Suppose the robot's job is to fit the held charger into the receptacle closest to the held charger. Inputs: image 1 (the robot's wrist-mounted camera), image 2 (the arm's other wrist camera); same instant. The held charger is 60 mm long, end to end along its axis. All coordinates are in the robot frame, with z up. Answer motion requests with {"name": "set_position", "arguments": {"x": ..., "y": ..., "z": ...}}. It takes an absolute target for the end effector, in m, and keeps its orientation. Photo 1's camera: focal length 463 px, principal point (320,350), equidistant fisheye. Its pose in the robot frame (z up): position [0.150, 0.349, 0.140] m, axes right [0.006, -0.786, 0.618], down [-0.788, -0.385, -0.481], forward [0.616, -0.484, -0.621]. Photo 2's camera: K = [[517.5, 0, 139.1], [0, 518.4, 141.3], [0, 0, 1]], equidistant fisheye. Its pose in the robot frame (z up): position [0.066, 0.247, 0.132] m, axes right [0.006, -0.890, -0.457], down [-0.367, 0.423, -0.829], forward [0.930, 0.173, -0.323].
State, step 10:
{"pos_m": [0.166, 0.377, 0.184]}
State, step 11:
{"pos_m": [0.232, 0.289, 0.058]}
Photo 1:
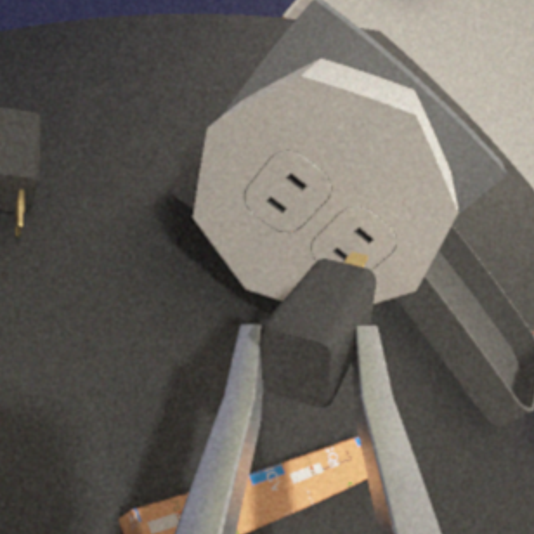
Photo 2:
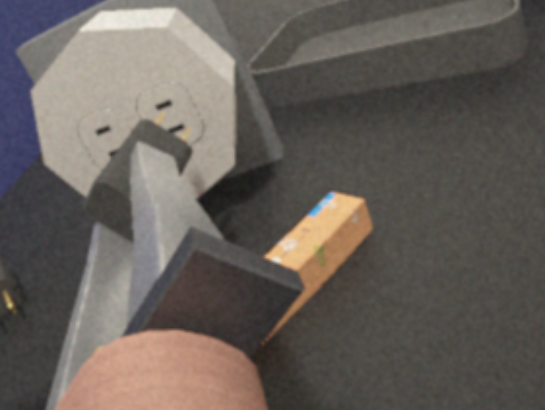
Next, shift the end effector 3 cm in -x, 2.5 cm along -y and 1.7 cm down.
{"name": "set_position", "arguments": {"x": 0.202, "y": 0.264, "z": 0.041}}

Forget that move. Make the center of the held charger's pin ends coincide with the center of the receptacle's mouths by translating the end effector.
{"name": "set_position", "arguments": {"x": 0.246, "y": 0.290, "z": 0.057}}
